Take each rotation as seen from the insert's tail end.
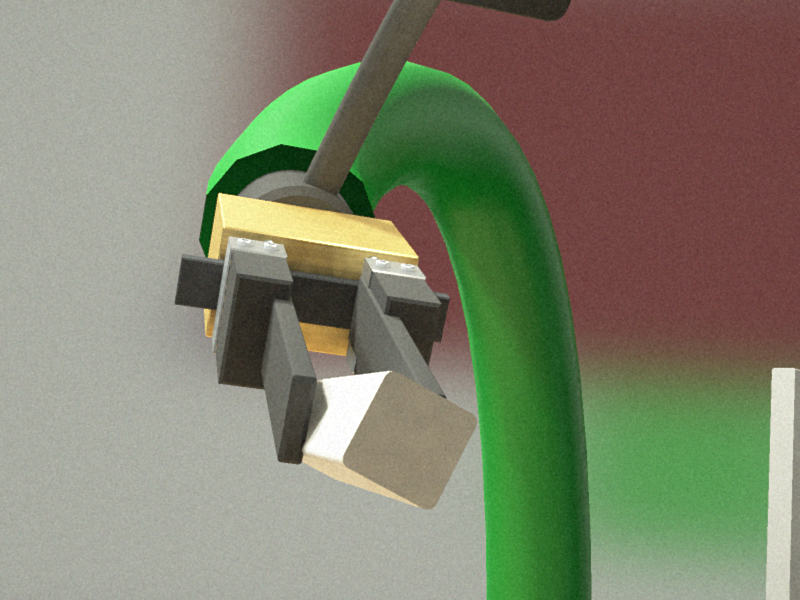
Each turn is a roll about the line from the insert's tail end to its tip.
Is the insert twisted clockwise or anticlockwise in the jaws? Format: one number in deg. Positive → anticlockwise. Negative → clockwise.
21
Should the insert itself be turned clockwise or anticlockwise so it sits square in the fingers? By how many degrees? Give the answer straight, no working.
21° clockwise
